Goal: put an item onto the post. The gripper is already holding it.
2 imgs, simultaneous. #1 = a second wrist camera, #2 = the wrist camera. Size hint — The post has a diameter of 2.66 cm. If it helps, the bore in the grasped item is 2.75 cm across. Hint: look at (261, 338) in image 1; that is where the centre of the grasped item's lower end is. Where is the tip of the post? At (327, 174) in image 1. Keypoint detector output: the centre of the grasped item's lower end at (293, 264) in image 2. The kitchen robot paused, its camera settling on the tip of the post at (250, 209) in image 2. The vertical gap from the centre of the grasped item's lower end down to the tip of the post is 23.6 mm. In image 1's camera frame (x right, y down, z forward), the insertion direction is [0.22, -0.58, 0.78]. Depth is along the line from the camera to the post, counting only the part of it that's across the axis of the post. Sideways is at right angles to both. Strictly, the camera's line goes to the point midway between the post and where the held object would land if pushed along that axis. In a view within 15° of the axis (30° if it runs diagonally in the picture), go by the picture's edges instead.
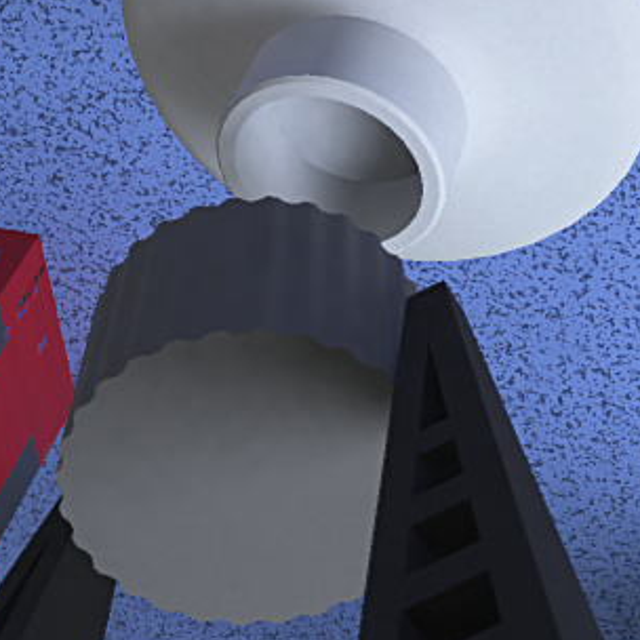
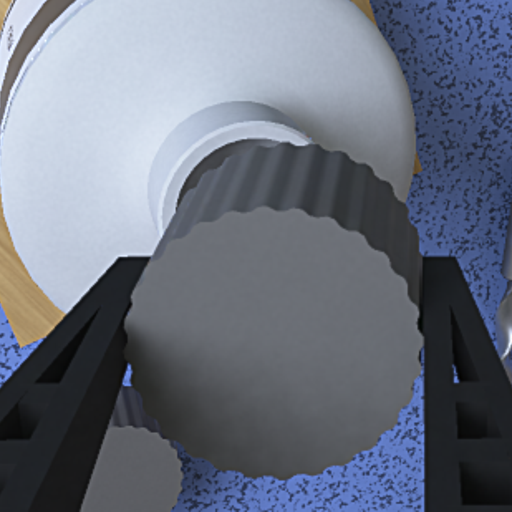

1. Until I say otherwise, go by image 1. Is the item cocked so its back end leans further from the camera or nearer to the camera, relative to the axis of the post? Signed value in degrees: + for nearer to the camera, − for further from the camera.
+17
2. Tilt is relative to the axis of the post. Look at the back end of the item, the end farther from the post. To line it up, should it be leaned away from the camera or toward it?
Away
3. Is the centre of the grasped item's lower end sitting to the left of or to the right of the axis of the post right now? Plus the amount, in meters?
right, 0.0006 m
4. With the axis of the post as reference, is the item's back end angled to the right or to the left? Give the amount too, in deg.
right, 12°
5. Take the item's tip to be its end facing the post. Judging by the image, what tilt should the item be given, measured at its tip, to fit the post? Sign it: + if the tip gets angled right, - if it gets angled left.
12°
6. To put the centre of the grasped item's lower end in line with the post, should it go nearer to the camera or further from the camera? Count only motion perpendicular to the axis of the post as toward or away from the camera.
nearer
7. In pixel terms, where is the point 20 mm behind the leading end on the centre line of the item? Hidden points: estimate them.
(250, 478)
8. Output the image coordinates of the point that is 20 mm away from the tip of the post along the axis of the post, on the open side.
(270, 303)
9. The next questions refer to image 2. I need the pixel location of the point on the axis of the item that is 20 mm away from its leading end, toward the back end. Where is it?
(274, 343)
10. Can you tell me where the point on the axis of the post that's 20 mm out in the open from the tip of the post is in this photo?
(283, 262)
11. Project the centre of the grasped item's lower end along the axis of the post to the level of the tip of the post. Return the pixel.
(253, 201)
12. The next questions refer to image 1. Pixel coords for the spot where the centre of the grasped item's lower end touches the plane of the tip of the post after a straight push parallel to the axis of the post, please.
(330, 183)
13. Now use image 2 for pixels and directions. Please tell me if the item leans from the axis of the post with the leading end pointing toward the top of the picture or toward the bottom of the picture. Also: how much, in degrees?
up, 1°
